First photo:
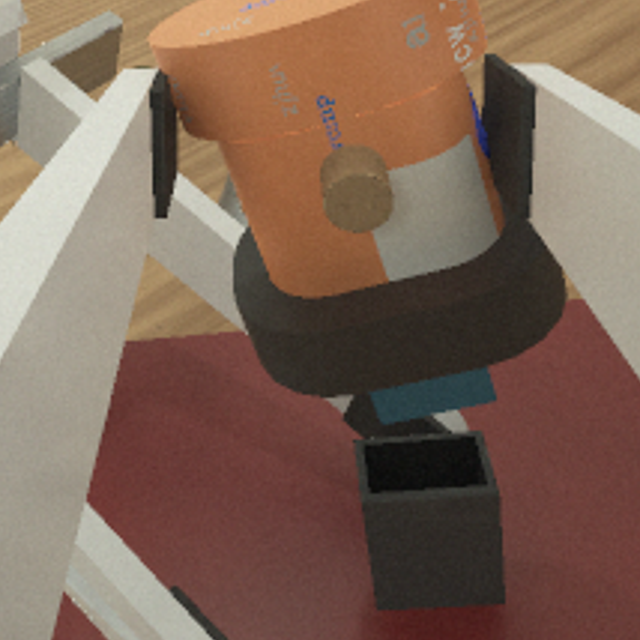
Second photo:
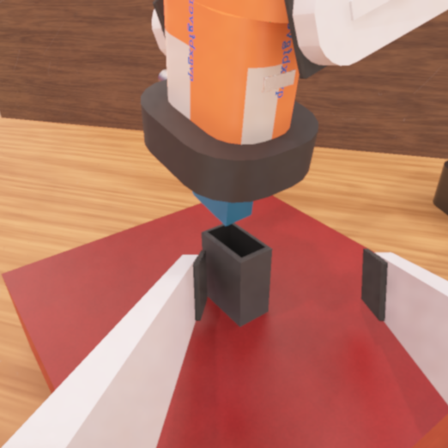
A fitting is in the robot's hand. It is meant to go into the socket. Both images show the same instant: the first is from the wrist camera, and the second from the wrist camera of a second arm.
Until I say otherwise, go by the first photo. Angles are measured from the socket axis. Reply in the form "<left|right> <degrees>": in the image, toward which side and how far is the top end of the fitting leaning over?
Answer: left 10.3
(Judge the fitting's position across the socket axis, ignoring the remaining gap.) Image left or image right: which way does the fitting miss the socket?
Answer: Image right
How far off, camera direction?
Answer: 3.5 mm too far from the camera.
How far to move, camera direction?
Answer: 3.5 mm toward the camera.
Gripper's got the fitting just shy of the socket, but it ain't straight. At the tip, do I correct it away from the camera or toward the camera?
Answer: Away
